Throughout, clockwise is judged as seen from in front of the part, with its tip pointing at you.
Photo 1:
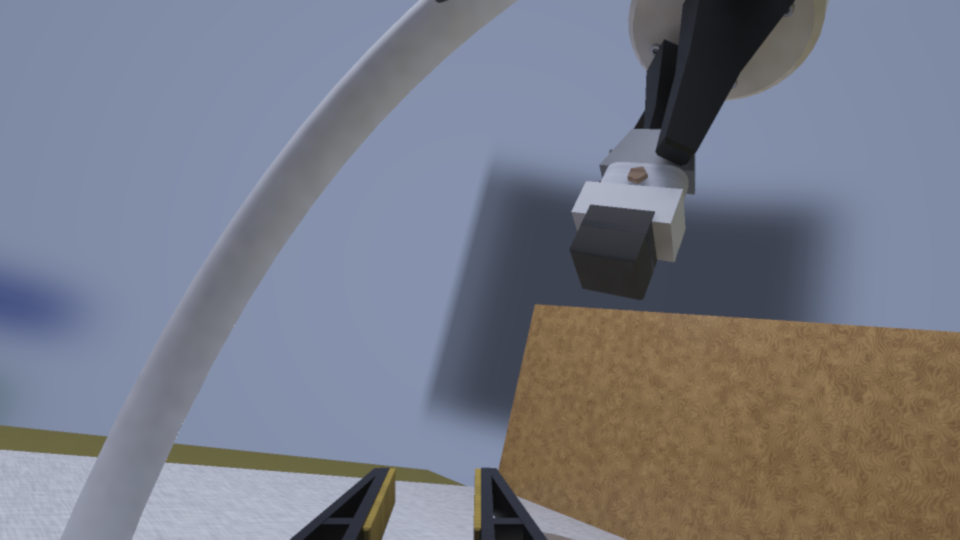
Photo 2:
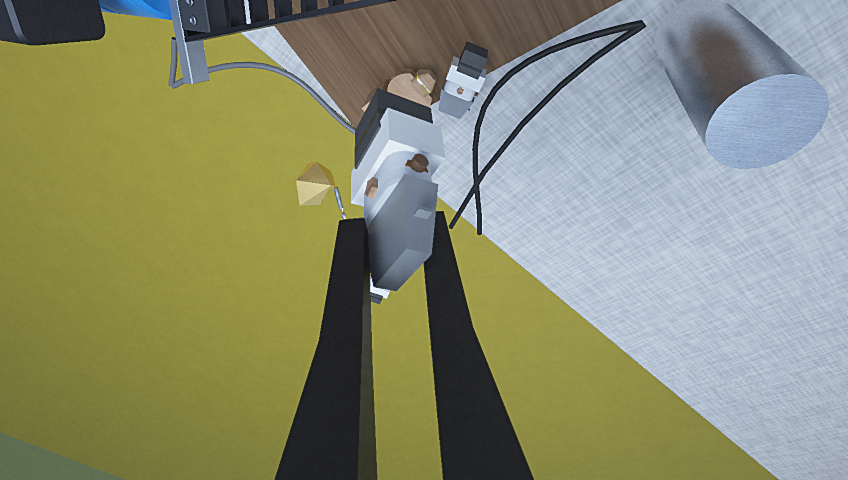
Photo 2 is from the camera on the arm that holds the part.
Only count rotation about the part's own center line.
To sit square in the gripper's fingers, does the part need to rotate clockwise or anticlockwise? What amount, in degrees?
30° clockwise

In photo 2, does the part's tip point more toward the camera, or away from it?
away

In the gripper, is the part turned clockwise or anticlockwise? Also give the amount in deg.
30° anticlockwise
